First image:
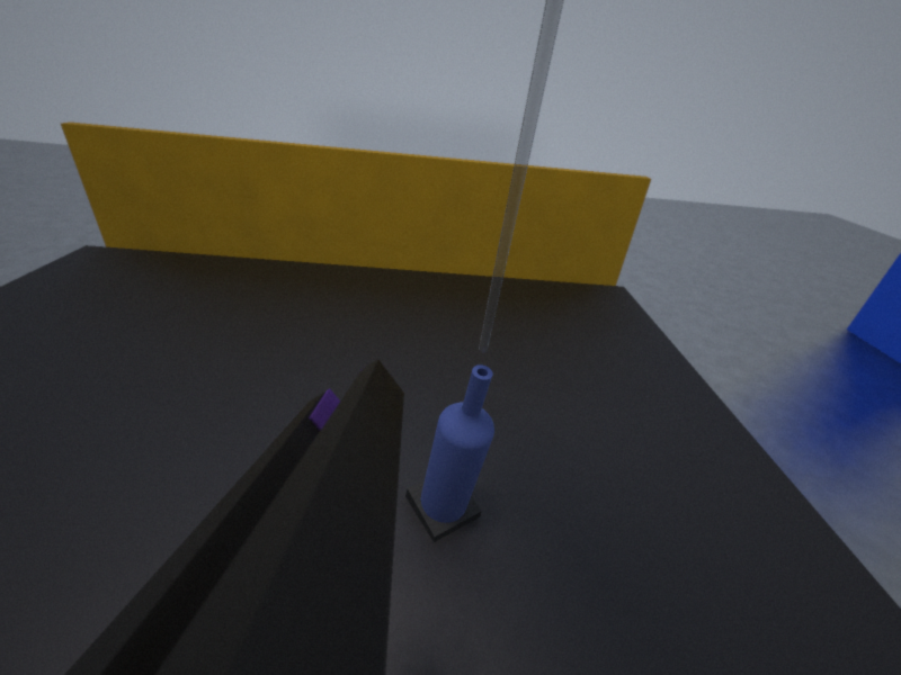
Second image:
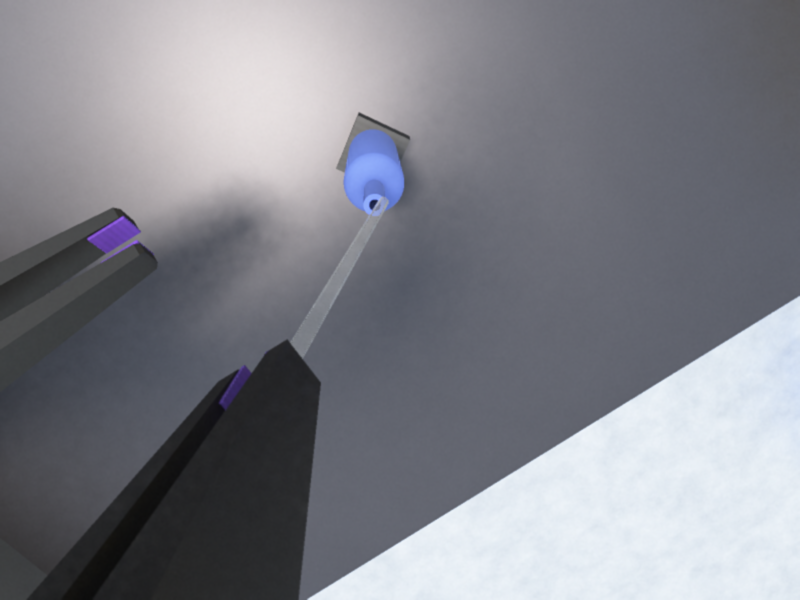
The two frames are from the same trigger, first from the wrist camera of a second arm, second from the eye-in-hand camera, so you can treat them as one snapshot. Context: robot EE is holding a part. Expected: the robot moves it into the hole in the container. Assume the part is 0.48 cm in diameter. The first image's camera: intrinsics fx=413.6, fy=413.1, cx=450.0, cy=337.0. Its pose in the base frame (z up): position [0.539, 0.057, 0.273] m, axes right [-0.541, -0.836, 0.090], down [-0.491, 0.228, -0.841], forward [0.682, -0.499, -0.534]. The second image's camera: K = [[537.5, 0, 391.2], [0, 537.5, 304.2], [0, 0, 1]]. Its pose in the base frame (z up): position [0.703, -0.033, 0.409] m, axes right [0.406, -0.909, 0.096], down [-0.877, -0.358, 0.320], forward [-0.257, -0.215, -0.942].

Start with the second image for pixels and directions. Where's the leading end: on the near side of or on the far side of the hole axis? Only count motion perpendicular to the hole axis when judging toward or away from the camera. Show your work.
The second image: leading end at (383, 201), hole at (374, 205)
The first image: leading end at (483, 349), hole at (482, 372)
Let g be the gap along the axis, d the offset away from the second image's camera, and s the offset to the right in the second image
s ≈ 4.4 mm
In the second image it looks -1.5 mm out along the axis: 0.27 g + 0.96 d - 0.03 s = -1.5
In the first image it looks 12.0 mm out along the axis: 0.74 g - 0.18 d + 0.65 s = 12.0
Solving: g = 11.2 mm, d = -4.6 mm
Answer: Near side

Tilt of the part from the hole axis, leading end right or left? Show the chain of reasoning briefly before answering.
Leading end at (383, 201)
50 mm back along its center line: (363, 236)
If it were straight, that would be at (386, 235)
The difference has a component of 23.9 px left
At about 2.52 px/mm, that's 23.9 / 2.52 = 9.5 mm
Its tail end leans asin(9.5 / 50) = 11° that way, so its leading end points right
Answer: Right

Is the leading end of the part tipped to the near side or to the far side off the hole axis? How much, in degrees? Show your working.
Leading end at (383, 201)
50 mm back along its center line: (363, 236)
If it were straight, that would be at (386, 235)
The difference has a component of 0.6 px to the far side
At about 2.41 px/mm, that's 0.6 / 2.41 = 0.2 mm
Its tail end leans asin(0.2 / 50) = 0° that way
Answer: 0°
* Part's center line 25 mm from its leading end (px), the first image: (489, 317)
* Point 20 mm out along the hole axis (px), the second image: (375, 216)
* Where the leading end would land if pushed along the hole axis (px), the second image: (383, 195)
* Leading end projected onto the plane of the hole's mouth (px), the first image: (478, 364)

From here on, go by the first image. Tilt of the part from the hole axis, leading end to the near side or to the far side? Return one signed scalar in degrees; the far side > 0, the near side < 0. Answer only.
11

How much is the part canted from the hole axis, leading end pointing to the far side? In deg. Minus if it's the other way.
11
